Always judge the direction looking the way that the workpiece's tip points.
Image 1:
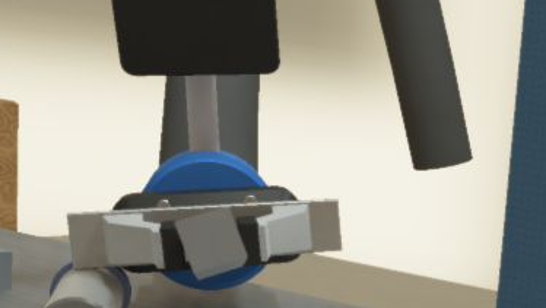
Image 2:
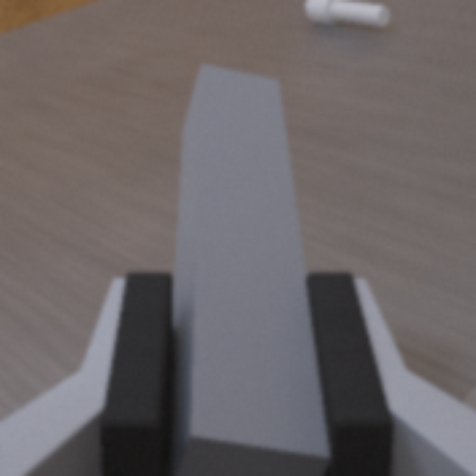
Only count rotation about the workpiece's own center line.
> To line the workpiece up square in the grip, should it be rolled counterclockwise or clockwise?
Counterclockwise
